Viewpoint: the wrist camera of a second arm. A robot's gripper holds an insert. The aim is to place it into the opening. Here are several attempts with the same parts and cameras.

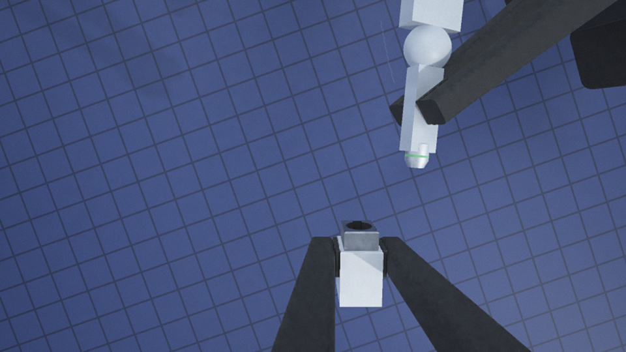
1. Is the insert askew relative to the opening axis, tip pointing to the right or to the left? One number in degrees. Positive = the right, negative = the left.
-3

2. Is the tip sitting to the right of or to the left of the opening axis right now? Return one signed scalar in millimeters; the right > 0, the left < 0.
+20.8

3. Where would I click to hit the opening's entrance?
[358, 225]

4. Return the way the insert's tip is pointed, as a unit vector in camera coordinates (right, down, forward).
[-0.08, 0.99, 0.08]

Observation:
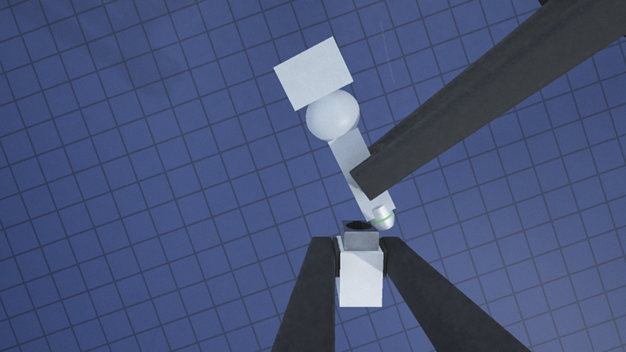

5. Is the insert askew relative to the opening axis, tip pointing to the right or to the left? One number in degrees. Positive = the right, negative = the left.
+26

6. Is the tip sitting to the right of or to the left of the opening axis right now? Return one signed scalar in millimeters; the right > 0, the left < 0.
+10.2

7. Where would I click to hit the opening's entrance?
[358, 225]

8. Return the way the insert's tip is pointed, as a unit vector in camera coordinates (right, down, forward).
[0.45, 0.88, 0.18]

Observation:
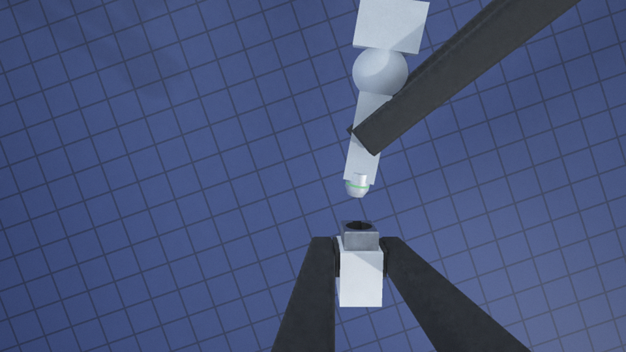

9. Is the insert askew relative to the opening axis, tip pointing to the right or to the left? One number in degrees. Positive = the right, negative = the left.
-10

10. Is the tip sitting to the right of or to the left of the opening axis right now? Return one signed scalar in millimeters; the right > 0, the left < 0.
-1.6

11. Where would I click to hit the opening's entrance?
[358, 225]

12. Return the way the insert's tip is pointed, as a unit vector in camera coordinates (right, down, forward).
[-0.15, 0.95, 0.26]

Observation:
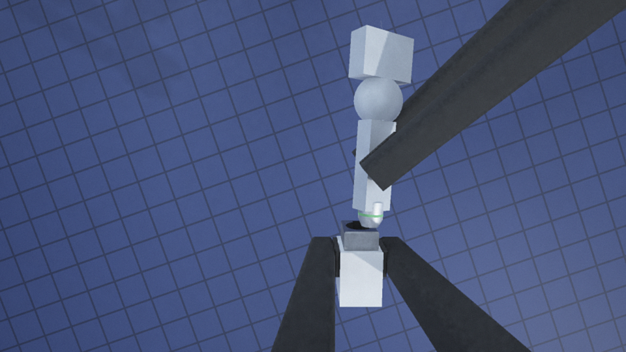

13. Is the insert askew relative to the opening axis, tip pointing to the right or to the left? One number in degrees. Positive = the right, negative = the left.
-3

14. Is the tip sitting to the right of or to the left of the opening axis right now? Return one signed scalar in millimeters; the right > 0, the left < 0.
+4.0

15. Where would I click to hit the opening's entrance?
[358, 225]

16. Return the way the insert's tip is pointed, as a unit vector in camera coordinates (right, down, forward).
[-0.06, 1.00, 0.07]

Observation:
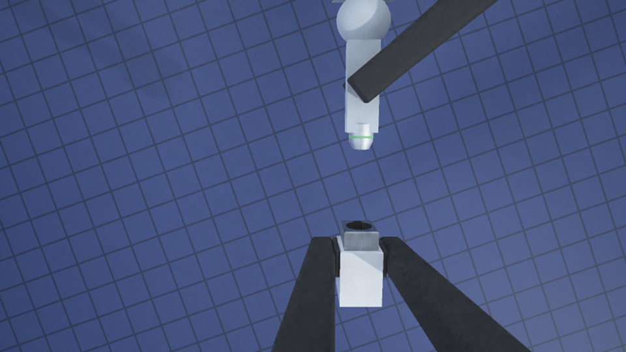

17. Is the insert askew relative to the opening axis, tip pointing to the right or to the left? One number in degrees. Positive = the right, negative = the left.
0

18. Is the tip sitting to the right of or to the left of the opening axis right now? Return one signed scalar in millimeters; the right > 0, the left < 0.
0.0

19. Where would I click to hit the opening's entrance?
[358, 225]

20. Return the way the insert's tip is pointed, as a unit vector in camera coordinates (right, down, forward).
[0.00, 0.99, 0.16]

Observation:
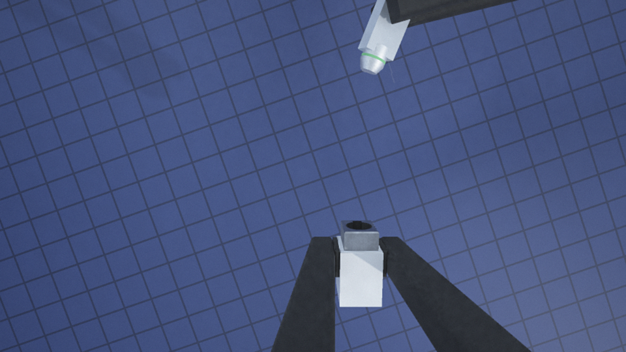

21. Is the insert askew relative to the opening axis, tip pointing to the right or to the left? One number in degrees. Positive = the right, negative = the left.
-21

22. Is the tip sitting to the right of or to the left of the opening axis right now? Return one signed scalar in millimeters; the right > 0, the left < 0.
+2.1

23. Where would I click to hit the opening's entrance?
[358, 225]

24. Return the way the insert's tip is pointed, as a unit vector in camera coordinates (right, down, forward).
[-0.37, 0.92, 0.14]

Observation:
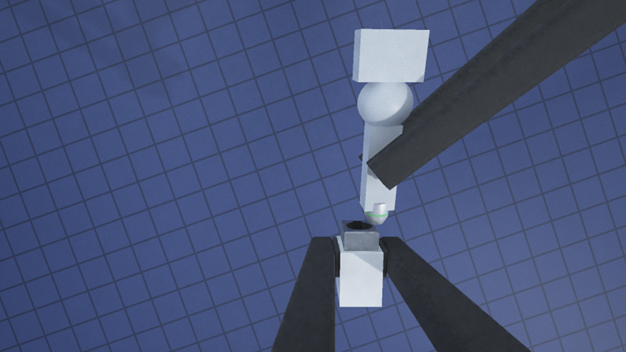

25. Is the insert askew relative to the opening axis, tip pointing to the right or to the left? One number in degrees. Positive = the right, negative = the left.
-2

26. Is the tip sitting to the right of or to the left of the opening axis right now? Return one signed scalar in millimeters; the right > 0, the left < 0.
+6.3

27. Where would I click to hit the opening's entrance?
[358, 225]

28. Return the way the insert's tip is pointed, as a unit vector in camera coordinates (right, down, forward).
[-0.01, 0.94, 0.35]

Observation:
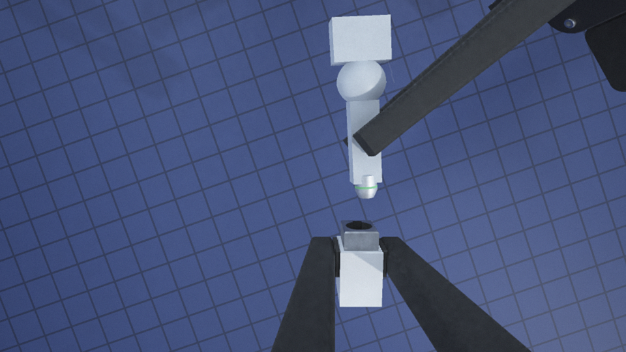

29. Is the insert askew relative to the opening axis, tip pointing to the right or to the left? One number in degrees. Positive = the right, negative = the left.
+4

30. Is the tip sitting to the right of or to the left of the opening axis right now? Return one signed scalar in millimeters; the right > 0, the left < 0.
+2.6

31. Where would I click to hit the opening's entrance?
[358, 225]

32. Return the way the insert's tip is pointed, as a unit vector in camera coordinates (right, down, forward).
[0.07, 0.99, 0.16]
